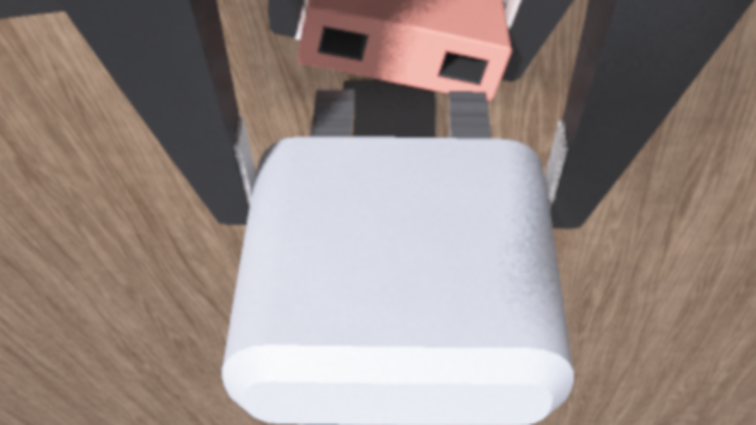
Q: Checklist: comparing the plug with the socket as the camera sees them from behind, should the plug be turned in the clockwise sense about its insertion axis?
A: Yes
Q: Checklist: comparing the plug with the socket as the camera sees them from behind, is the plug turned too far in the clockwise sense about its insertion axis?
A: No
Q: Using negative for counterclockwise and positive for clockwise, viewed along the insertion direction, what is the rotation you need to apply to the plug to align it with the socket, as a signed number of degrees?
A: +13°
